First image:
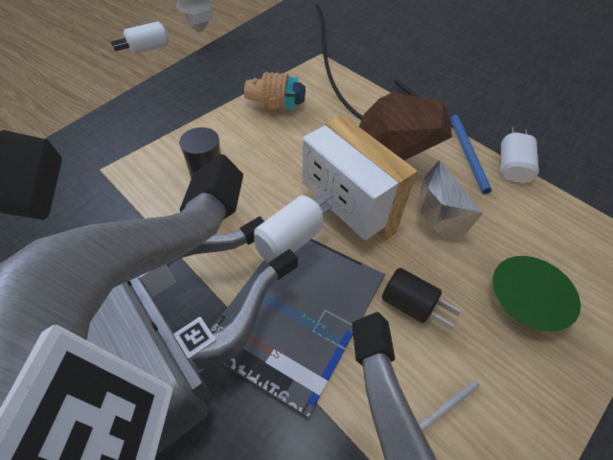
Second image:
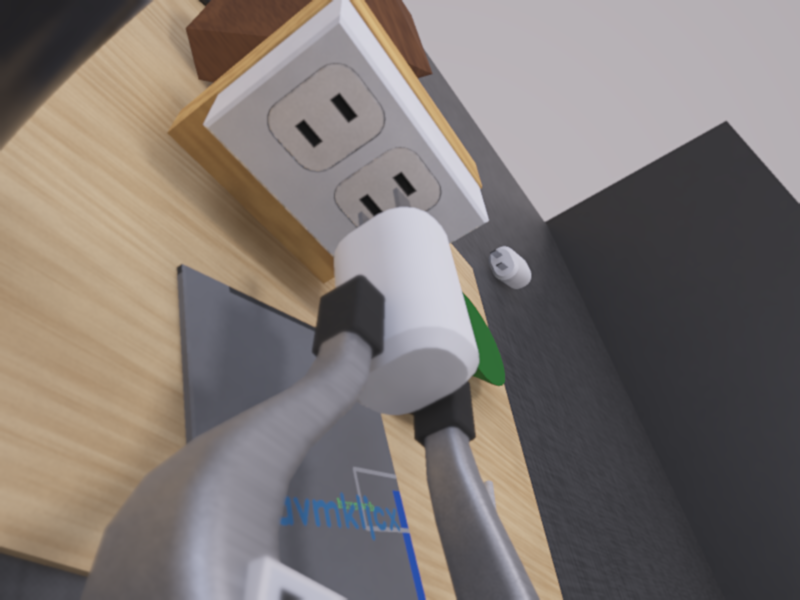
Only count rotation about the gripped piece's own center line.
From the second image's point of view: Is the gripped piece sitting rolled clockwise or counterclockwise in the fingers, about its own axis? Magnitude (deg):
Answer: 0°
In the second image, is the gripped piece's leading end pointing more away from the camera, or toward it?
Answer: away
